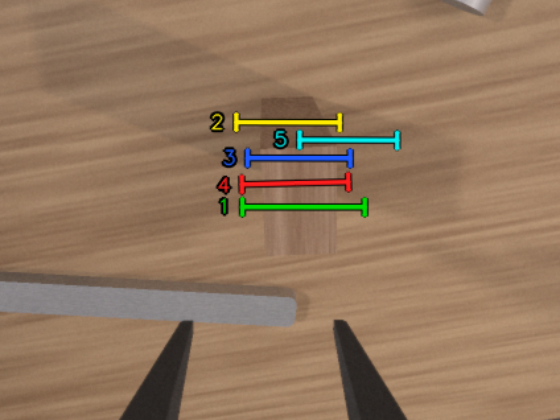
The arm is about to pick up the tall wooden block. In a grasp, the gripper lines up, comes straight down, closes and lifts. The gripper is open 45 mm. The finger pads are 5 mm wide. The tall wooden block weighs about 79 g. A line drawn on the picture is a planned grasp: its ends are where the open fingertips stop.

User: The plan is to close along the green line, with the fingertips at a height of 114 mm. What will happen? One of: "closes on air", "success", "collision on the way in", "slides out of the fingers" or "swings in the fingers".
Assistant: closes on air
